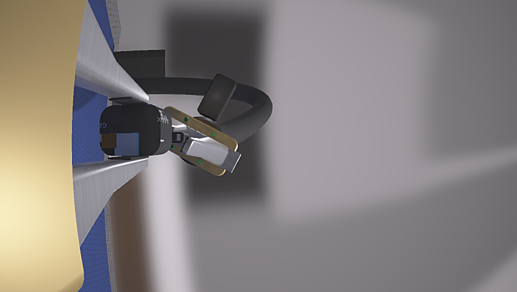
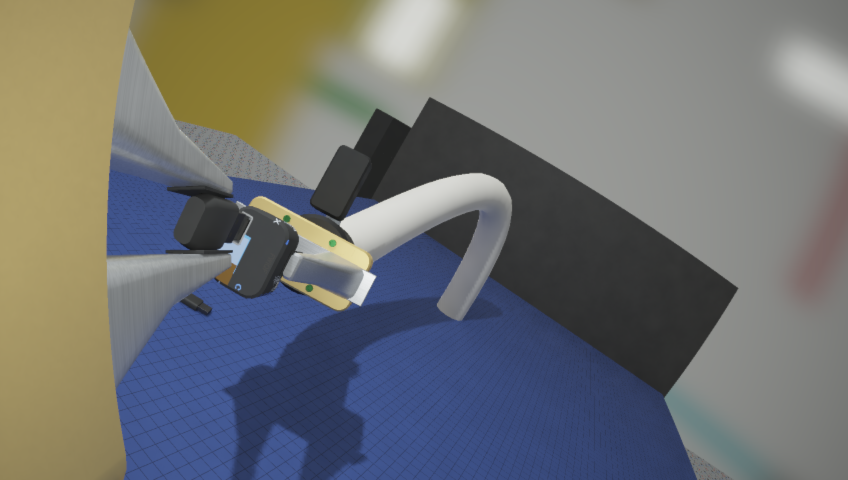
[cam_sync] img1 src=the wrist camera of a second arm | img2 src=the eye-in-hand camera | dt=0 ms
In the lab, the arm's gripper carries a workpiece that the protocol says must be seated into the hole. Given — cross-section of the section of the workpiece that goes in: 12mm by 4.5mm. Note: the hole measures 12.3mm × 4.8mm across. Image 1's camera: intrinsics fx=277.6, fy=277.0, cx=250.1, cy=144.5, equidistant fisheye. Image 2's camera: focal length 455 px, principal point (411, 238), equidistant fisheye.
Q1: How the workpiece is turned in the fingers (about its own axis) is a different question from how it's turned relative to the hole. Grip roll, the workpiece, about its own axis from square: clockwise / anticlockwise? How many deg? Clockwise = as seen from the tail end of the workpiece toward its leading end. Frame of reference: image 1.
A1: 28° clockwise
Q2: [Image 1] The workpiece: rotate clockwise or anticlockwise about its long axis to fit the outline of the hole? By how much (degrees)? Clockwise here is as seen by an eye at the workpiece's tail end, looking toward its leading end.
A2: 0°
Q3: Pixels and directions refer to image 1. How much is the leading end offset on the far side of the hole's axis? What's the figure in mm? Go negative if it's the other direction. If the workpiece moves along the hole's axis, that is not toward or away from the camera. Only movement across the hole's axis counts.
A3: -1.3
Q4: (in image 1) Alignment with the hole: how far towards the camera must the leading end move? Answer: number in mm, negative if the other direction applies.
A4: -1.3
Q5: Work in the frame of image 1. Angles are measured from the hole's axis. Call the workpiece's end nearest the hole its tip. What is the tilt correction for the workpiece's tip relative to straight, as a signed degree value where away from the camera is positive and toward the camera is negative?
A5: +2°
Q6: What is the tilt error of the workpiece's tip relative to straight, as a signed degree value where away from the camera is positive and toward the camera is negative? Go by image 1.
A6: -2°
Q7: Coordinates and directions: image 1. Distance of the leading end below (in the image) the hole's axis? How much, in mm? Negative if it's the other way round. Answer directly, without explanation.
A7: -5.2
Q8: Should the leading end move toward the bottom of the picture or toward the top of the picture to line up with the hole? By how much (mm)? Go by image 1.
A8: 5.2 mm down
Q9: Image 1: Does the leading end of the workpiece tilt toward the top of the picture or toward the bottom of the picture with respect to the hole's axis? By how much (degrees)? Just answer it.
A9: 0°
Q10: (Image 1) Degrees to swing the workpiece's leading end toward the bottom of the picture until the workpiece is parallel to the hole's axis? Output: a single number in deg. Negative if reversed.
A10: 0
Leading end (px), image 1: (168, 137)
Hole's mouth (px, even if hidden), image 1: (154, 144)
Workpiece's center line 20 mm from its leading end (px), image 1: (174, 138)
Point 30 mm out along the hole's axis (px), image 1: (169, 144)
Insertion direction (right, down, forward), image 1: [0.01, 0.00, -1.00]
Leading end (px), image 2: (233, 226)
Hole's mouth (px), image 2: (240, 228)
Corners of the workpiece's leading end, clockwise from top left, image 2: (236, 209), (246, 214), (231, 243), (221, 238)
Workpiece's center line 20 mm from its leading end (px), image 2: (213, 223)
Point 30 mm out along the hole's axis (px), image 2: (214, 222)
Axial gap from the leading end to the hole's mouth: 23.5 mm
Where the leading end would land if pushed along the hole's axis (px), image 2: (252, 230)
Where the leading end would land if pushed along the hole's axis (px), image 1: (157, 136)
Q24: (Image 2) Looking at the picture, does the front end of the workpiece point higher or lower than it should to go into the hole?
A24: higher
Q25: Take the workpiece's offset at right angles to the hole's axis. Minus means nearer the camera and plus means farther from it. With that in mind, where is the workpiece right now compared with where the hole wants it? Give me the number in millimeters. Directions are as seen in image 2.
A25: -5.3 mm
